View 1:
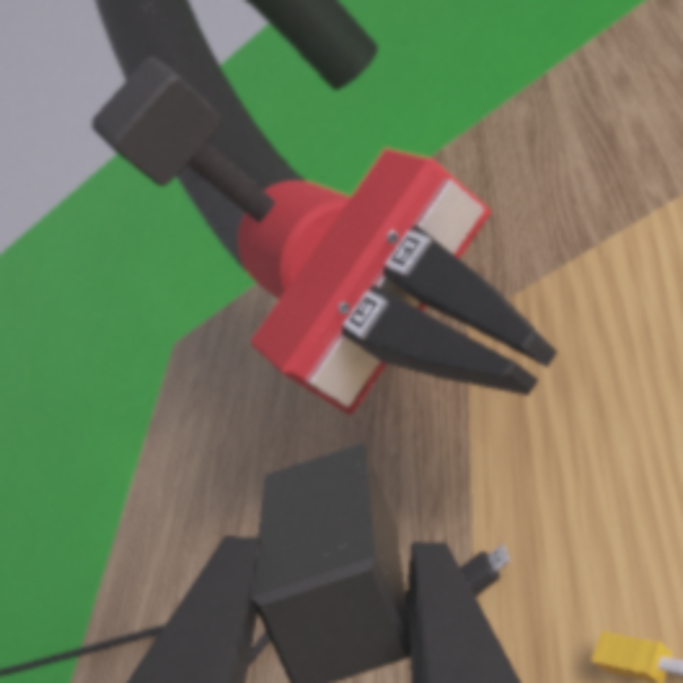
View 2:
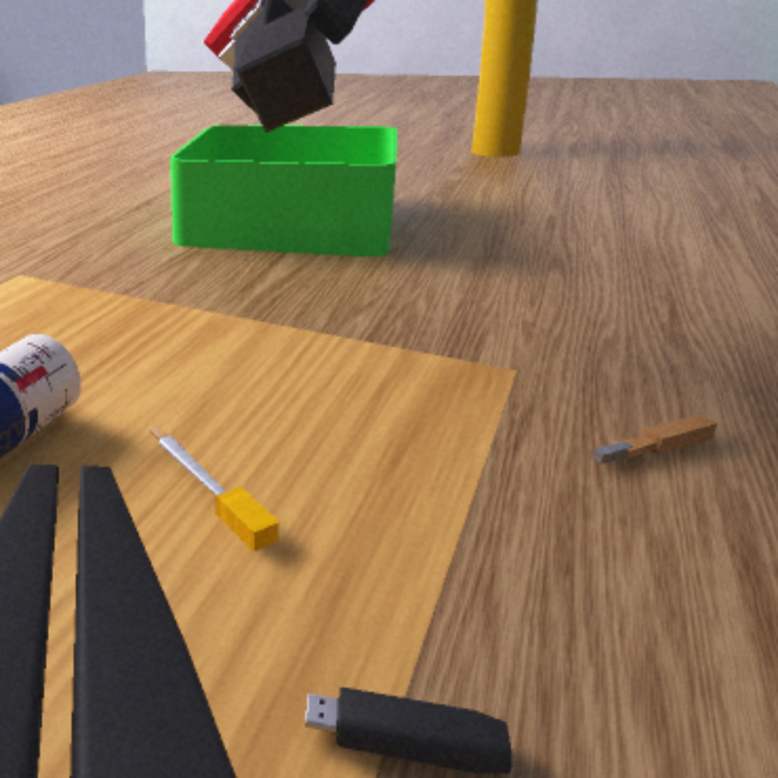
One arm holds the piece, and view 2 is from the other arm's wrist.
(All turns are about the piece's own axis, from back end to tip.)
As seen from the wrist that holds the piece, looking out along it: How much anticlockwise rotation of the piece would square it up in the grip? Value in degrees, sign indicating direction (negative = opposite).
-21
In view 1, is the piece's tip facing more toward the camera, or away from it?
Away
